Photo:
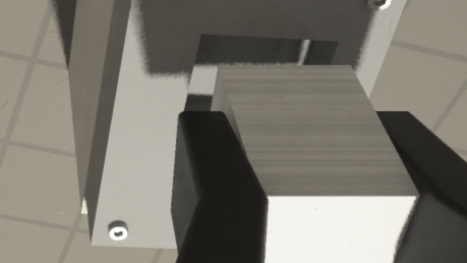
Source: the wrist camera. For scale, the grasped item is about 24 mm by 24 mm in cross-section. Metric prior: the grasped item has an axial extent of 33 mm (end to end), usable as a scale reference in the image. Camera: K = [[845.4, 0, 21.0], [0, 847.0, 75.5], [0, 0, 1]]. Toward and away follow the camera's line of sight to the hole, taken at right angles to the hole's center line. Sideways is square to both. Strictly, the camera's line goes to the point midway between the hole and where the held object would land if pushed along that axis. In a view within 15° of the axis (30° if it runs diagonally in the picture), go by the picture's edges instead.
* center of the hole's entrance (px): (254, 93)
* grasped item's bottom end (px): (272, 116)
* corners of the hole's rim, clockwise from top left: (201, 34), (338, 41), (302, 147), (176, 141)
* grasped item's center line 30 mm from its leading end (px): (317, 234)
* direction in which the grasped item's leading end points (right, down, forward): [0.00, -0.60, 0.80]
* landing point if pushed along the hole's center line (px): (261, 89)
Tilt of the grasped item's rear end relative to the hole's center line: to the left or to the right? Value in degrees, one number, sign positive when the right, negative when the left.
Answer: -1
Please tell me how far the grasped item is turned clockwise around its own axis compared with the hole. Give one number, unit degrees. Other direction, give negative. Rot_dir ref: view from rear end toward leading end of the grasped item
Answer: -4
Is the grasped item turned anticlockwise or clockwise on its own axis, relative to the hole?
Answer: anticlockwise
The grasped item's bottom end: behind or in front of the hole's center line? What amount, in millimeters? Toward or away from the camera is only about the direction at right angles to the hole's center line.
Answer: 0 mm
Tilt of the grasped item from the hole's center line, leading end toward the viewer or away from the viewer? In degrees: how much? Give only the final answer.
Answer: toward, 1°
